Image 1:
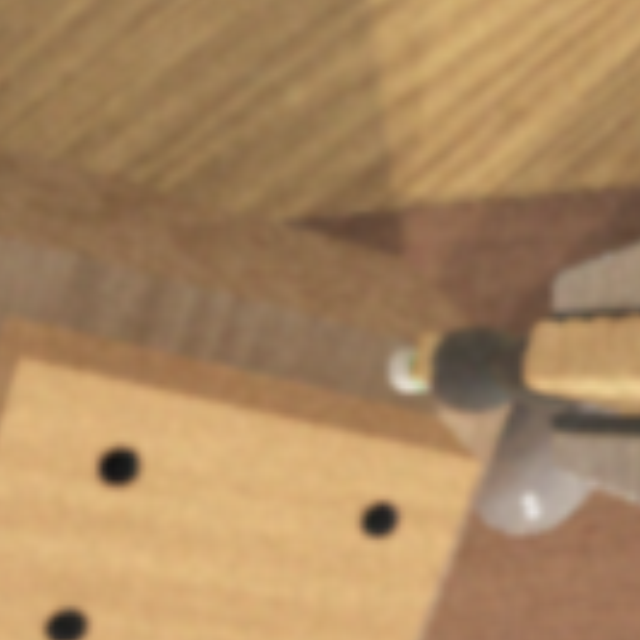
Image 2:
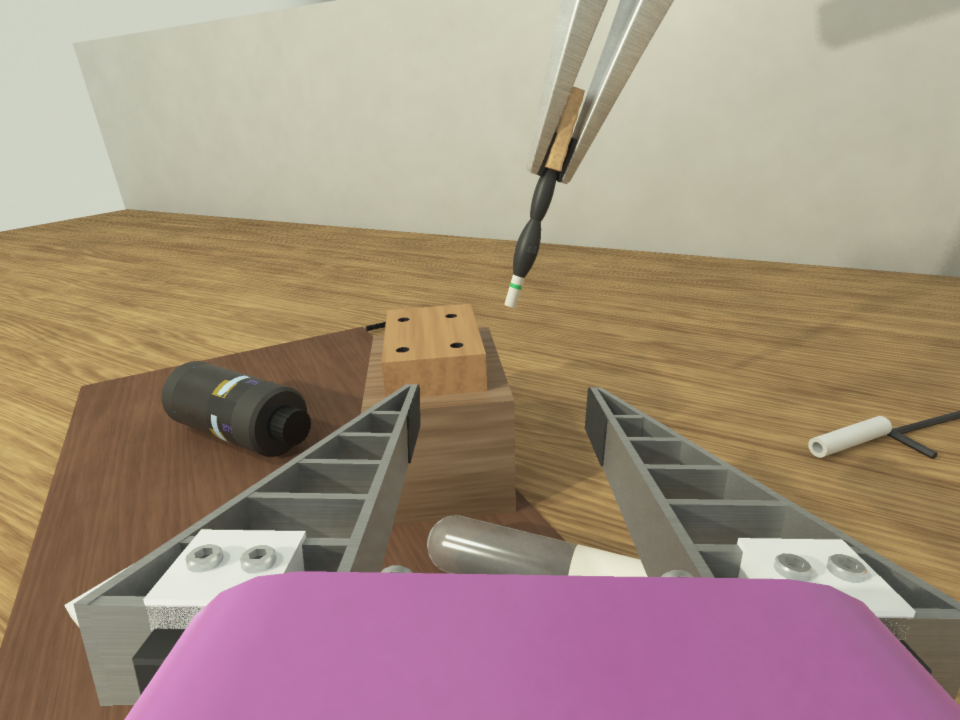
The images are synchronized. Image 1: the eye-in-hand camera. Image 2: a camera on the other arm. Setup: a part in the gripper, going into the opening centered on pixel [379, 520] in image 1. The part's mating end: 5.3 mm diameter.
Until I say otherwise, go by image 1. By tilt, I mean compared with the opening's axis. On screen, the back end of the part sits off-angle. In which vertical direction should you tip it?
Down

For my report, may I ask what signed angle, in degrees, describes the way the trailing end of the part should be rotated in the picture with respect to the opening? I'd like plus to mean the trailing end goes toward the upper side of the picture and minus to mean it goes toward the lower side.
-19°

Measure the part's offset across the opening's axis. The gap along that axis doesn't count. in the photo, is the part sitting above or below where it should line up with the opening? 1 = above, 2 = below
1

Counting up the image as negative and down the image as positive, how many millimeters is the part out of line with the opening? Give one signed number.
-27.4 mm

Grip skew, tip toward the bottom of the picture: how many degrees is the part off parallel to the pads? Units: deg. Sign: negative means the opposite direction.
0

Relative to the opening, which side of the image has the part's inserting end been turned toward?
Left

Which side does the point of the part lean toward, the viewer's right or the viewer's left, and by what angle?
The viewer's left, 2°
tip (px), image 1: [407, 369]
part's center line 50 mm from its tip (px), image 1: [551, 369]
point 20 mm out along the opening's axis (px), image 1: [423, 581]
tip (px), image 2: [510, 305]
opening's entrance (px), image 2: [456, 345]
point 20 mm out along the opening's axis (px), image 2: [453, 302]
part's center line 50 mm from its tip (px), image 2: [543, 194]
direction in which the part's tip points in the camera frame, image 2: [-0.27, 0.92, 0.30]
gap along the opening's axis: 1.32 cm
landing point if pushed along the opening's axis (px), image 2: [510, 332]
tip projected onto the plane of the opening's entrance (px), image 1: [378, 337]

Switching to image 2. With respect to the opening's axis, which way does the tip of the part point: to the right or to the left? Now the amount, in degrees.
left, 18 deg

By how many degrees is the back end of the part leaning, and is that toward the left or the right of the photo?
18°, toward the right.
